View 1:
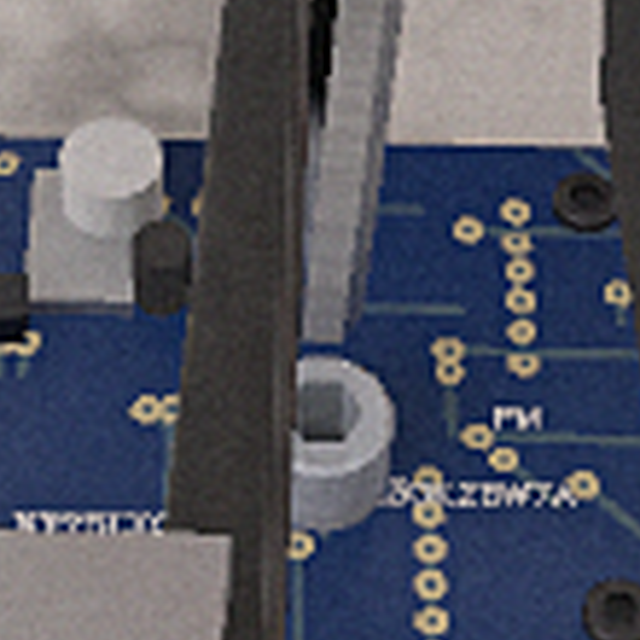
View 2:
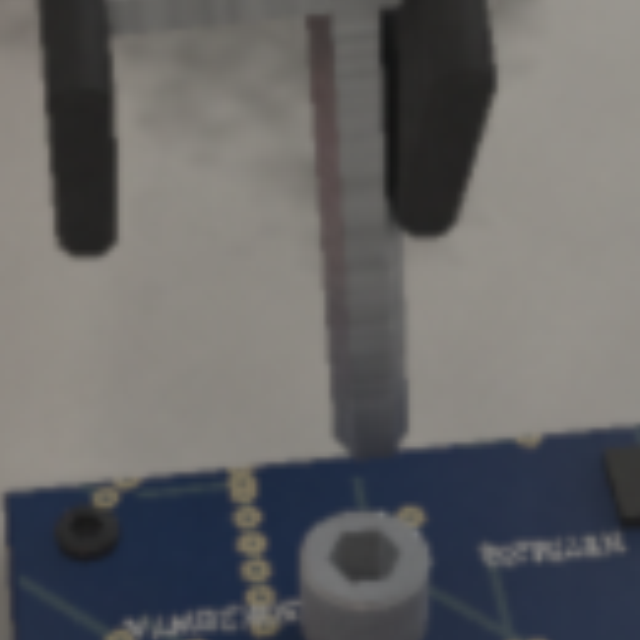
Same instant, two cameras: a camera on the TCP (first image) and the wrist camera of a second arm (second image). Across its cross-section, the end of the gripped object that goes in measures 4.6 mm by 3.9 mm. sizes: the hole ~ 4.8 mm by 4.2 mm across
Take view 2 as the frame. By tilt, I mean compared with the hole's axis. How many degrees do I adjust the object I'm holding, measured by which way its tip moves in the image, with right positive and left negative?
-2°
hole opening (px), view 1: (323, 411)
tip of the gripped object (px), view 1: (321, 315)
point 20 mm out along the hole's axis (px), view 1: (333, 203)
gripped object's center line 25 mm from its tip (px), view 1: (355, 23)
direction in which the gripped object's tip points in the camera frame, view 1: [-0.04, 0.70, 0.71]
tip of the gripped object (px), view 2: (371, 437)
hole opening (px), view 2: (364, 555)
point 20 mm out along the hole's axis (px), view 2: (367, 328)
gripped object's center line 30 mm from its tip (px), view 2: (352, 34)
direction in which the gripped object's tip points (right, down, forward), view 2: [0.03, 0.66, 0.75]
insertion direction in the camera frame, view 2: [-0.02, 0.66, 0.75]
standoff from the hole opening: 10.4 mm
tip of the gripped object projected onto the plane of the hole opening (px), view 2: (369, 548)
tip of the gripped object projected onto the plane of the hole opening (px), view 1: (316, 418)
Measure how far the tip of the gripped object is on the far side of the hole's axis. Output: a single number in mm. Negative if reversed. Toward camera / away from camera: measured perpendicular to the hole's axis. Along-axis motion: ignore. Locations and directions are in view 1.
-0.5
